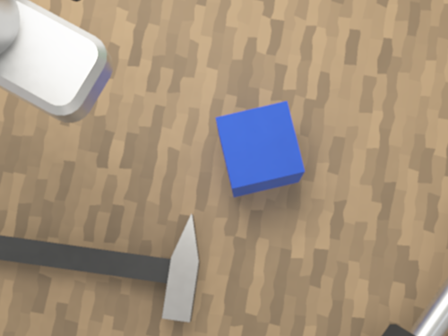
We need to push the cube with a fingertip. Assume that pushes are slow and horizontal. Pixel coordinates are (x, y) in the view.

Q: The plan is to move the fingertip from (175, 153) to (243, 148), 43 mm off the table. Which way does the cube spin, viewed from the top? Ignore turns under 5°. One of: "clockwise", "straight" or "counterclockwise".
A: straight
